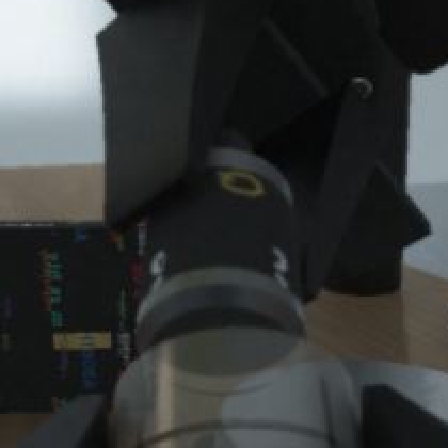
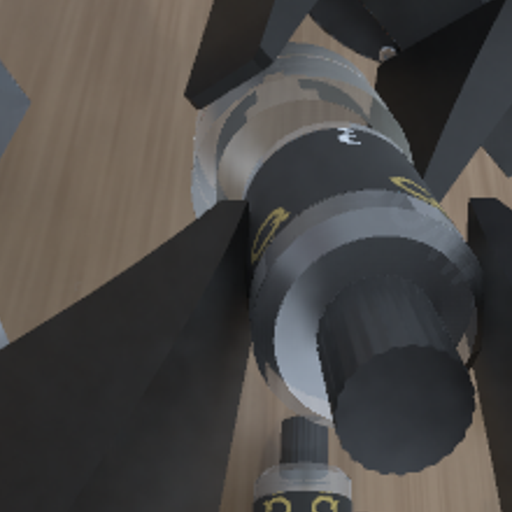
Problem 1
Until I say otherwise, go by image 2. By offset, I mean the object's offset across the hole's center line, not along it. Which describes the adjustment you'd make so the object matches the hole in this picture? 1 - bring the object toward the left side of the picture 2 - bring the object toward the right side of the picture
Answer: 1
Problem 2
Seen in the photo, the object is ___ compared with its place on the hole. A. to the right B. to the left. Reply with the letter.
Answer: A
